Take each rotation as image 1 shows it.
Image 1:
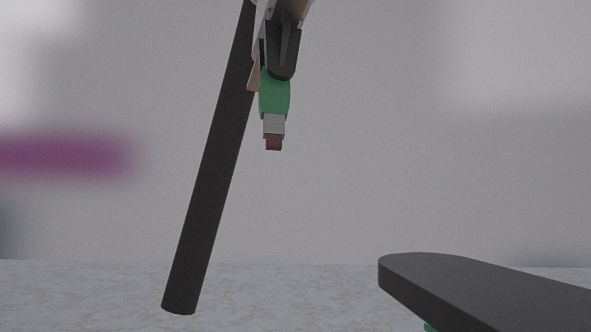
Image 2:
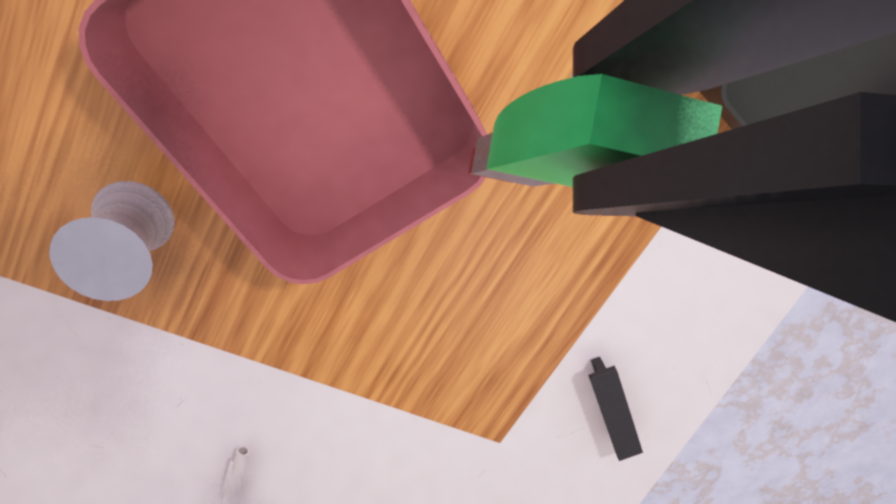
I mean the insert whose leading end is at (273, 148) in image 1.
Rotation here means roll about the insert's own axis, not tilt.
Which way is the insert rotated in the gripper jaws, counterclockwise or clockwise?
Counterclockwise
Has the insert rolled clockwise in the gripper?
No
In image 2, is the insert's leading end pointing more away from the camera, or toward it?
Away
